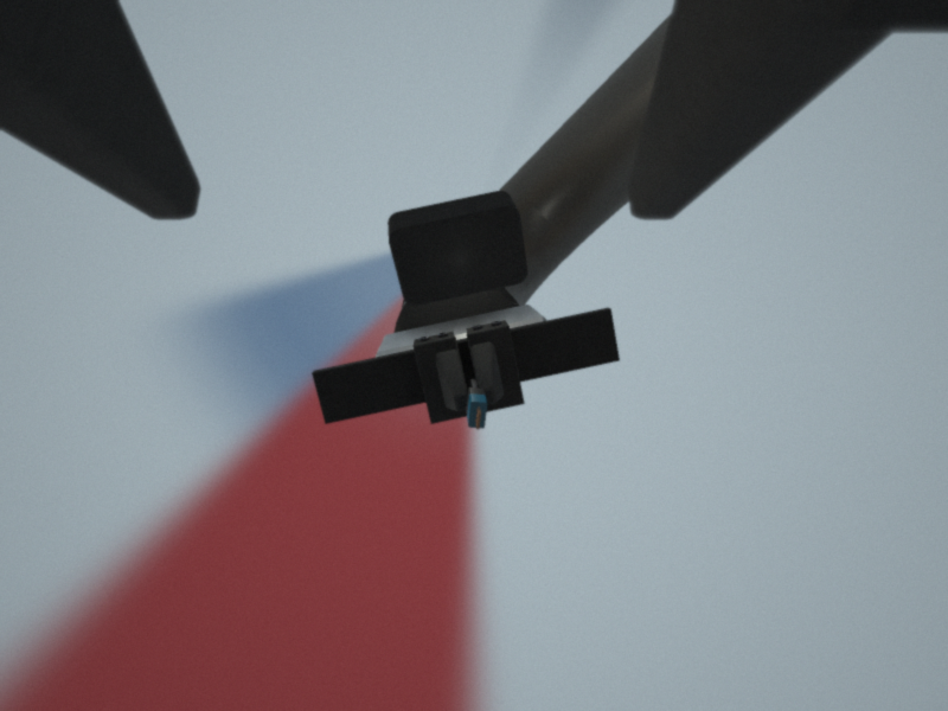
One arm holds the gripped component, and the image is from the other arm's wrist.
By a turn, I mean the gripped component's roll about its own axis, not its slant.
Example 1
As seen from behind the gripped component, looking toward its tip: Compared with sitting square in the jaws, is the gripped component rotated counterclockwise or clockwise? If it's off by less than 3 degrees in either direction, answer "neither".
counterclockwise
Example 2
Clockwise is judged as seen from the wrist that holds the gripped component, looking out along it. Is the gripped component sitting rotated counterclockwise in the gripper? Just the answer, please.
yes
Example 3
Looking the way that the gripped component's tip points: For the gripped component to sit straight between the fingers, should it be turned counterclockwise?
no
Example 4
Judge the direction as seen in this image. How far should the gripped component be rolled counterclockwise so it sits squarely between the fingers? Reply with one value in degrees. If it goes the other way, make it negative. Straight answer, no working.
+18.0
